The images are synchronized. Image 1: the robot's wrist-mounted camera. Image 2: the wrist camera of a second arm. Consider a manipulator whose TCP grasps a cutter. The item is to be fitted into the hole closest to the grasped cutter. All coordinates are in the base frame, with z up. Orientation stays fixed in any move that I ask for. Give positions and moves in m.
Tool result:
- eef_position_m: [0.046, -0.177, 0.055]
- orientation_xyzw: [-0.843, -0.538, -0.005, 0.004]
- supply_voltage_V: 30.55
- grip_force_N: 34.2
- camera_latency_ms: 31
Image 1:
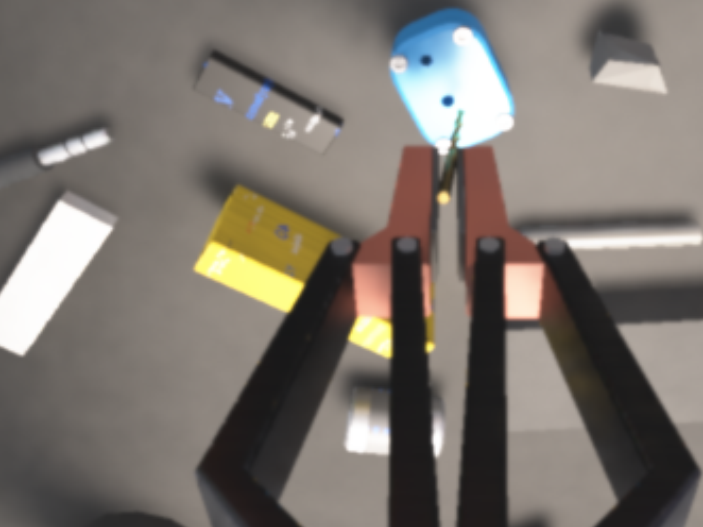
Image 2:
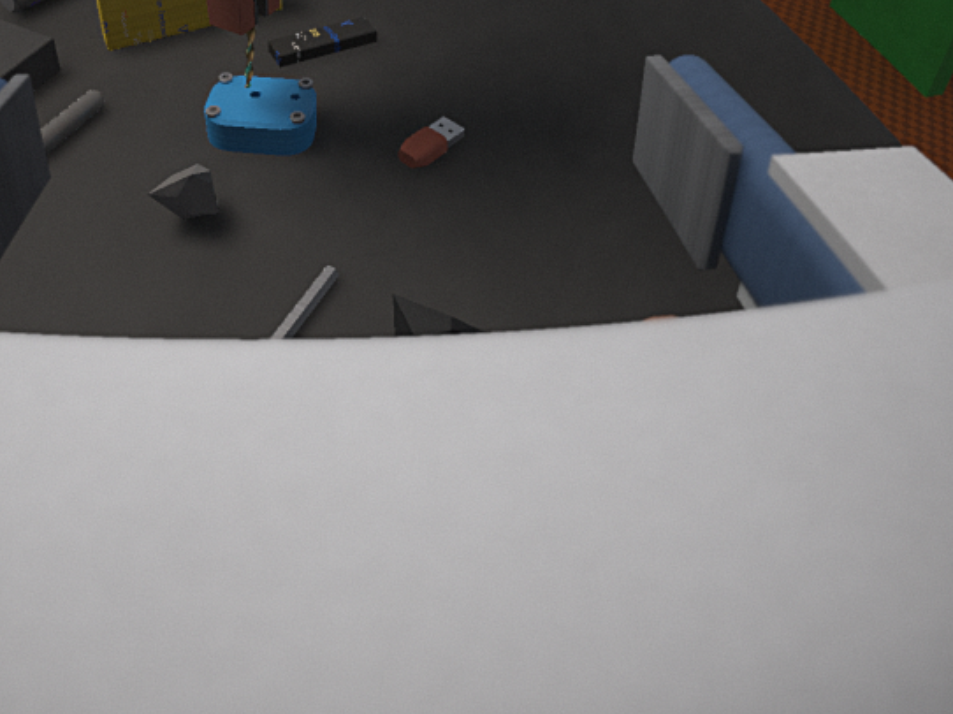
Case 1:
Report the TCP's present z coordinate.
0.055
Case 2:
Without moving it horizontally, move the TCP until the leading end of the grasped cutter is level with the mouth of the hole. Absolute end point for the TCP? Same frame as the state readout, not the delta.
[0.046, -0.177, 0.048]
